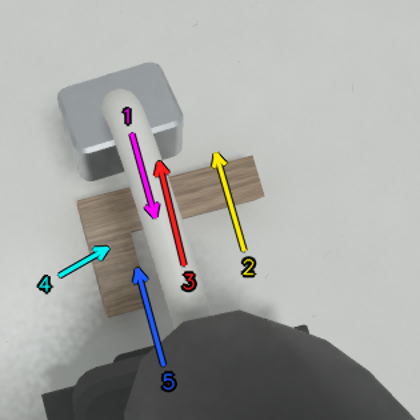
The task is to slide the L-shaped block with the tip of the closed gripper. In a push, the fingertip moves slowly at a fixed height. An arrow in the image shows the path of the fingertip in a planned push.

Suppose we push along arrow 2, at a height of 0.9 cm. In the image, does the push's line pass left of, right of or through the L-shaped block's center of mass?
Right of it

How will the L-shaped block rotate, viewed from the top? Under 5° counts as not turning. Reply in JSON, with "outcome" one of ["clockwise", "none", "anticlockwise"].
{"outcome": "anticlockwise"}
